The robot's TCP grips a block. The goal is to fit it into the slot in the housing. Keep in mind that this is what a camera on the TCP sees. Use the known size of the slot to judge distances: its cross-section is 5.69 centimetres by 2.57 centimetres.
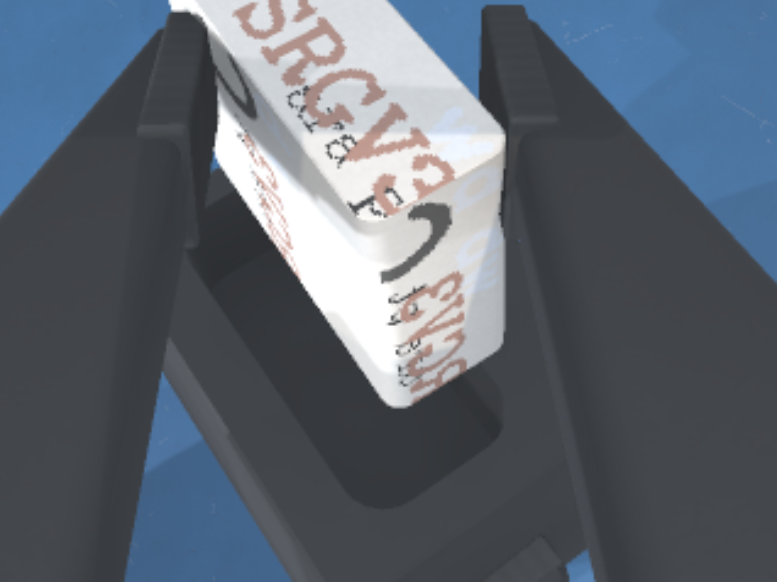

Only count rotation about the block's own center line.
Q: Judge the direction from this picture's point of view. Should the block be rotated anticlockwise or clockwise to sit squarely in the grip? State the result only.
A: clockwise
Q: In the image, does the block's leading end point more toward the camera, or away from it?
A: away
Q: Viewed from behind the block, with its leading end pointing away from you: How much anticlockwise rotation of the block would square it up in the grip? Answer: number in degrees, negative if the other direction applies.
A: -30.6
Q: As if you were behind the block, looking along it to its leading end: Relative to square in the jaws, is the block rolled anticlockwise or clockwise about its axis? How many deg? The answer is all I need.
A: anticlockwise, 30.6°
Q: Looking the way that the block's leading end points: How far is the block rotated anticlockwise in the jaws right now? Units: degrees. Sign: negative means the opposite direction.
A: 30.6
